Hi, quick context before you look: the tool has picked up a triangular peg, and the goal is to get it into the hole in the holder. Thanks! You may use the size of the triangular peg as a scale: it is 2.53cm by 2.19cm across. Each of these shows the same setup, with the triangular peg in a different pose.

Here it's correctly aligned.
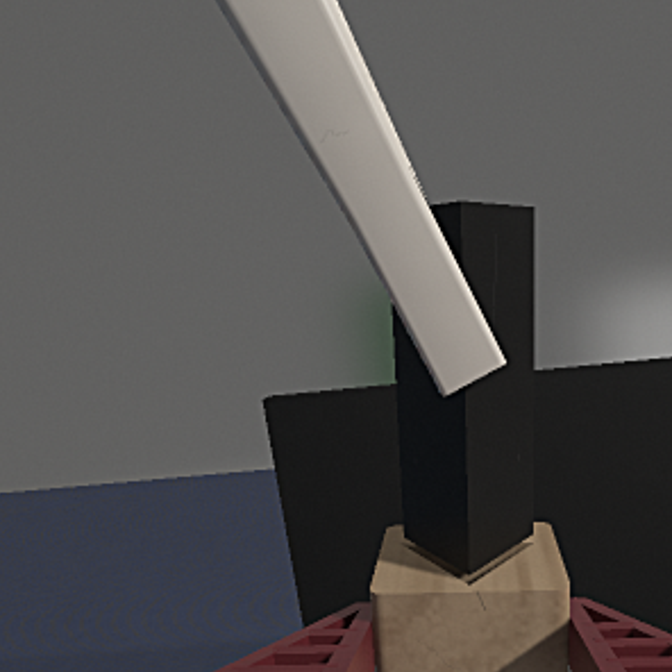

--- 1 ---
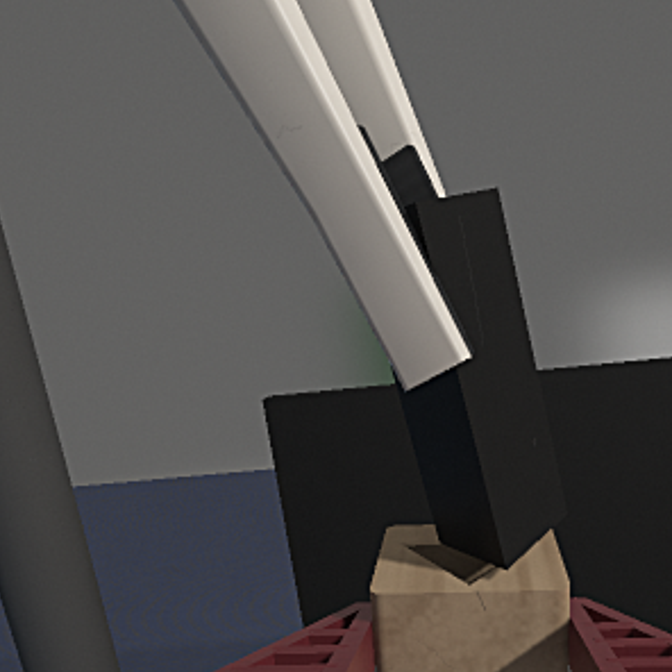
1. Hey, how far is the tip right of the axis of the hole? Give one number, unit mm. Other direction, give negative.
6.6
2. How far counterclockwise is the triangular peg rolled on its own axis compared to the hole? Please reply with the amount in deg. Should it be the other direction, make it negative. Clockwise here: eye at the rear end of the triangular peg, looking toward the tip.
-1
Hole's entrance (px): (469, 554)
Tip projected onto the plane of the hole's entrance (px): (504, 555)
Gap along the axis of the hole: 2.8 mm

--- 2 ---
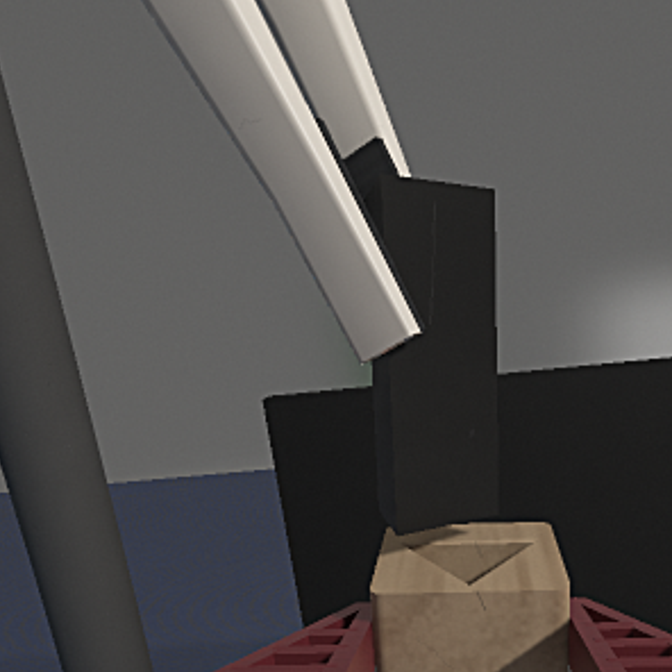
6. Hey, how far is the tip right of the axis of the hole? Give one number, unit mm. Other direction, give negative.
-8.1
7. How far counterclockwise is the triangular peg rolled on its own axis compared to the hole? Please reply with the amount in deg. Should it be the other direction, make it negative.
-17
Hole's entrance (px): (469, 554)
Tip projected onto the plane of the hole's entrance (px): (426, 545)
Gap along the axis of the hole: 5.2 mm

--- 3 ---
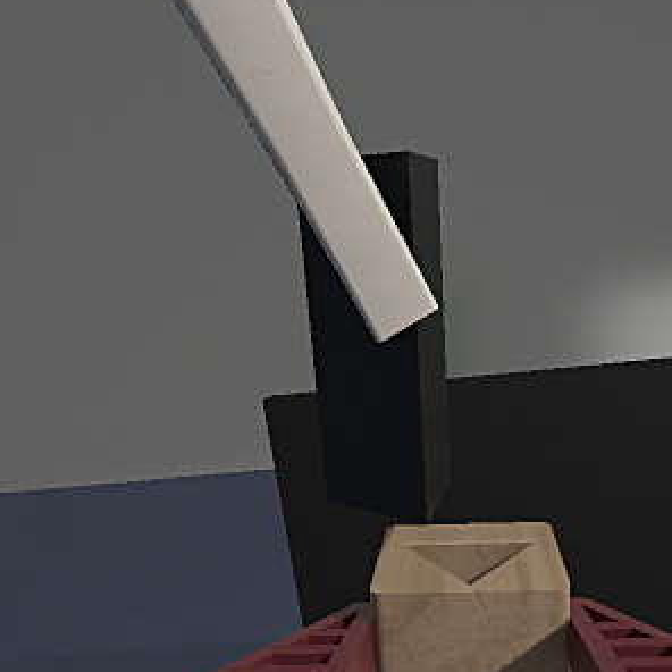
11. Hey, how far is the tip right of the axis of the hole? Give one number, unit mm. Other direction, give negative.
-12.3
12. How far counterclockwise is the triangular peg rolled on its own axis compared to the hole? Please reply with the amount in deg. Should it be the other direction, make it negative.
21
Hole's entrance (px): (469, 554)
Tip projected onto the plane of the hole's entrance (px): (404, 547)
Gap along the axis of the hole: 9.1 mm

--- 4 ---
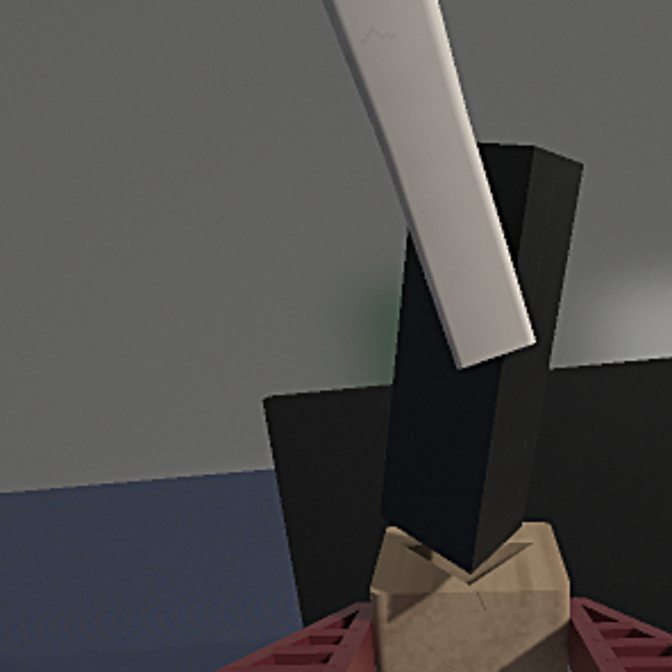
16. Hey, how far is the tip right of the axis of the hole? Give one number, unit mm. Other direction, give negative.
-1.9
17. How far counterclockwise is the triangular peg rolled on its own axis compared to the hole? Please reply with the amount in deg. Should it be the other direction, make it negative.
9
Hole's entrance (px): (469, 554)
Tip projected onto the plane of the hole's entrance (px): (458, 582)
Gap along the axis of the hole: 8.1 mm

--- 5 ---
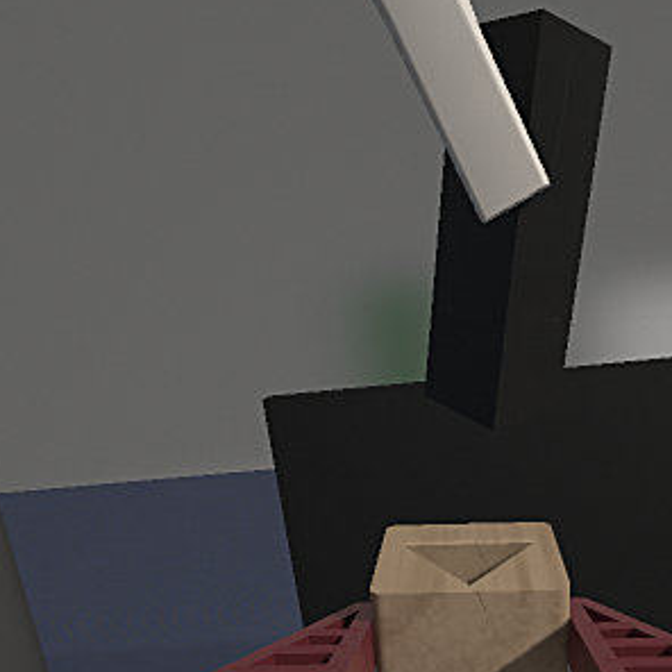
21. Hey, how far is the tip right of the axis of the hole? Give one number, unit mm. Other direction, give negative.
4.7
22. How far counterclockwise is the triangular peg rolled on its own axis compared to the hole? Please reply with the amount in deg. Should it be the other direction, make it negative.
-1
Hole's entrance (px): (469, 554)
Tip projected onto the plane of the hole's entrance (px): (493, 548)
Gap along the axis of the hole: 26.1 mm

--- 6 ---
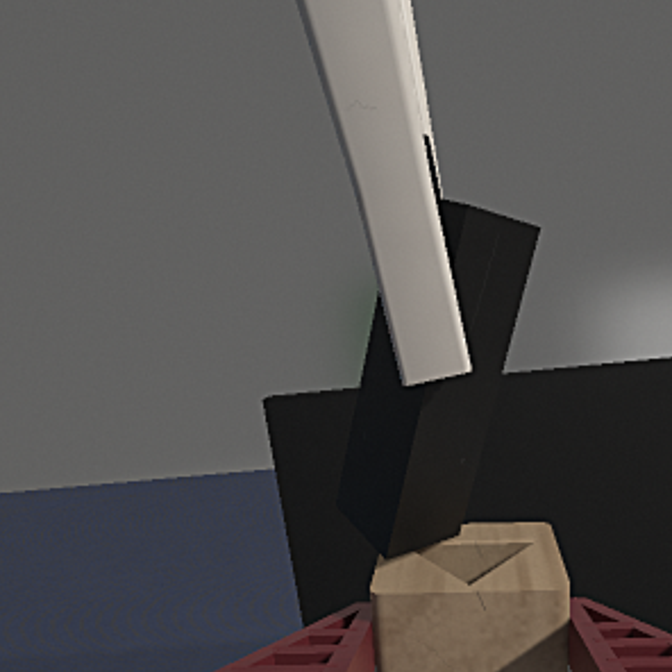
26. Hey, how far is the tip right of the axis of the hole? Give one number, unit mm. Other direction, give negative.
-14.0
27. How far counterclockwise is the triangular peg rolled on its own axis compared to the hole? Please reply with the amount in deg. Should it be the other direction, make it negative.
-1
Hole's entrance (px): (469, 554)
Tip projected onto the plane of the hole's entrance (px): (395, 549)
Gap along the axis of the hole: 3.3 mm

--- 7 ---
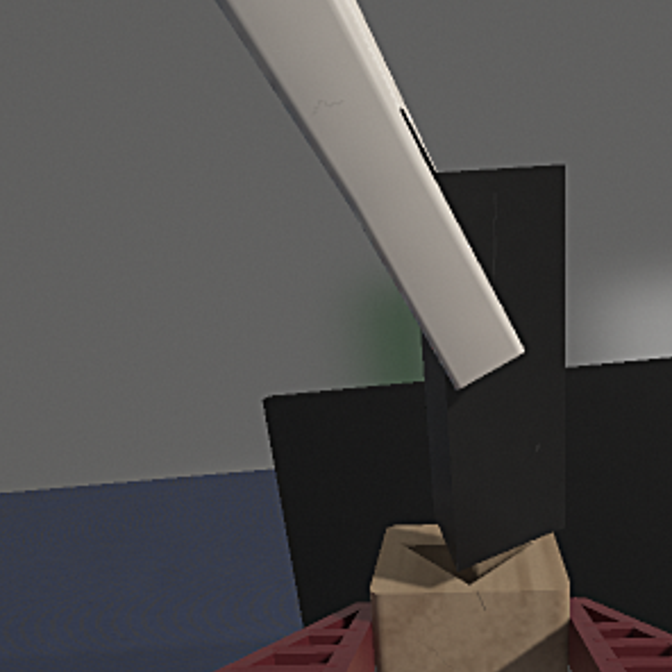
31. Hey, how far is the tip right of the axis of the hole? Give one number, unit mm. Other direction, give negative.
3.1
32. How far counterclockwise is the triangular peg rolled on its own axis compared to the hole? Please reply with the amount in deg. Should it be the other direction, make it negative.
-20
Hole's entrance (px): (469, 554)
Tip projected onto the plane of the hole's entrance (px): (486, 566)
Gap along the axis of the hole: 5.6 mm
